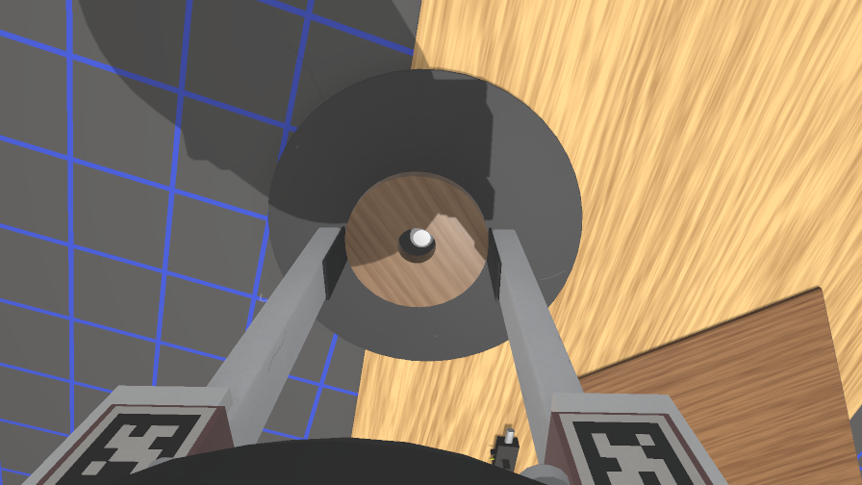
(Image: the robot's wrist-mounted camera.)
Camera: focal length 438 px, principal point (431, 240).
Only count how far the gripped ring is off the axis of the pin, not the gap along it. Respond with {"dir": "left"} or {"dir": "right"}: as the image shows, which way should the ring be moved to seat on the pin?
{"dir": "right"}
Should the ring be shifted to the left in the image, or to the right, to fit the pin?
It should be shifted to the right.
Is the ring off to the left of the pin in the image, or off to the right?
It's off to the left.
